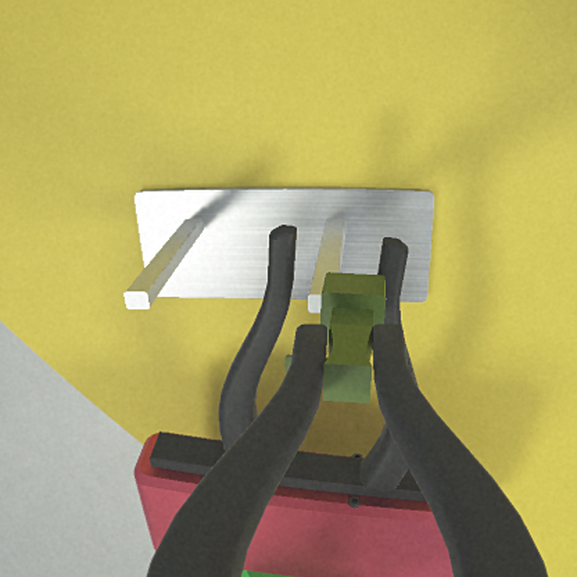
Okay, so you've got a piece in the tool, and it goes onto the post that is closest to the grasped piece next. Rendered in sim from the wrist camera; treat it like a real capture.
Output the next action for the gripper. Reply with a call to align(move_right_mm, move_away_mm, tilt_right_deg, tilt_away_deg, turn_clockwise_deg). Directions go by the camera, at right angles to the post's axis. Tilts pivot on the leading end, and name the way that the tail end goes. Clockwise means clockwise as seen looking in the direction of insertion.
align(-9.3, 4.0, 0, 3, -2)
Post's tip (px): x=321, y=304
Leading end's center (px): x=354, y=297
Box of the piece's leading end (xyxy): [324, 271, 385, 322]
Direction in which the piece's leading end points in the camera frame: [0.03, -0.46, 0.89]
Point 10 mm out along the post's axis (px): x=318, y=320
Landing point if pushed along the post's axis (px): x=354, y=296
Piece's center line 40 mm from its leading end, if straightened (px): x=347, y=376
